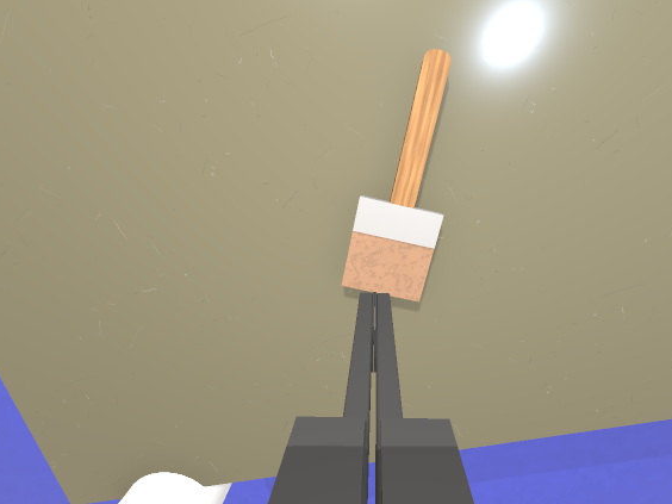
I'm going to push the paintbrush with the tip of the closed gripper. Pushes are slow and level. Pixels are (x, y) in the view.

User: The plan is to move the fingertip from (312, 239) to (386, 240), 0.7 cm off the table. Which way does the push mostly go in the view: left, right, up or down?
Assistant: right

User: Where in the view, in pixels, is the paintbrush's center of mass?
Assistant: (399, 212)

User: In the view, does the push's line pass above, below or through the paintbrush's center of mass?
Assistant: Below it

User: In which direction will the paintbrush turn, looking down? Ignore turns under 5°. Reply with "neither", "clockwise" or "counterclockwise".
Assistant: counterclockwise
